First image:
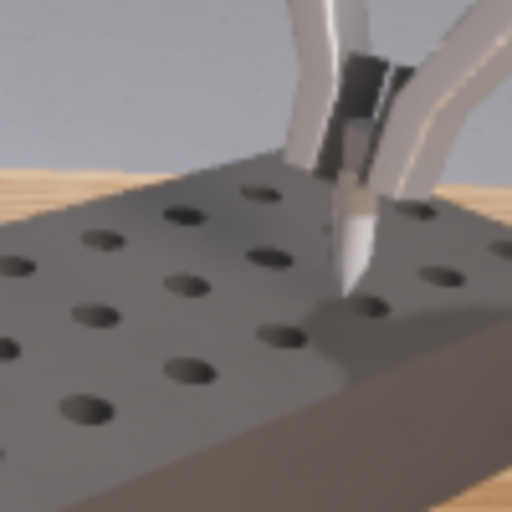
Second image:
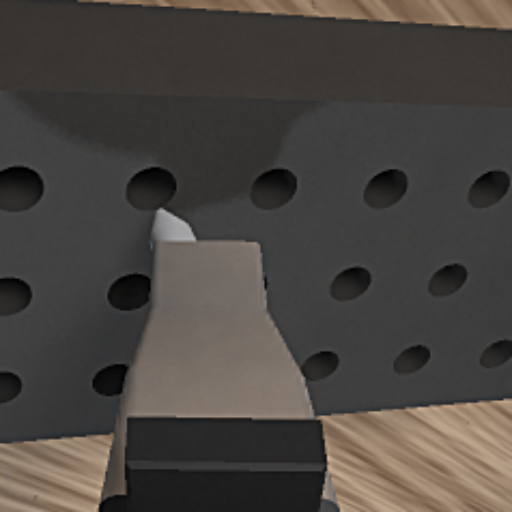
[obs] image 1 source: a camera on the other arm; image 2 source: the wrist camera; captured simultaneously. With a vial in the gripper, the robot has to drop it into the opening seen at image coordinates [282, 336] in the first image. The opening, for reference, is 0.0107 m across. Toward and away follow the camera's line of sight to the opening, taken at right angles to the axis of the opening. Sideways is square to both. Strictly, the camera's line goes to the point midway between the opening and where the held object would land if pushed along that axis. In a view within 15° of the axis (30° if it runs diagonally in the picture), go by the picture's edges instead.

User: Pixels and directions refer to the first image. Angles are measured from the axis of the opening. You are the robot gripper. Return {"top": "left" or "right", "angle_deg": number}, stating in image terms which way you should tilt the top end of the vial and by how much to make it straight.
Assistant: {"top": "right", "angle_deg": 2}
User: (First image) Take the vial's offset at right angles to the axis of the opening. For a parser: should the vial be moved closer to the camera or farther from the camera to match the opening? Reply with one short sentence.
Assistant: It should be moved closer to the camera.
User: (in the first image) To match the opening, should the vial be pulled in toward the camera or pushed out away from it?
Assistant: Pulled in
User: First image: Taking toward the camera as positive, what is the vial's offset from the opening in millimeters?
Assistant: -22.9 mm
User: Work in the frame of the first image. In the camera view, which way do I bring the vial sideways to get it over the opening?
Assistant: To the left
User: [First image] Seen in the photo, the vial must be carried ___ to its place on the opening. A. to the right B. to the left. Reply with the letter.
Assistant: B
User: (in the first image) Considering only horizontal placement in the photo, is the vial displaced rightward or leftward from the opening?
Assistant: It's displaced rightward.
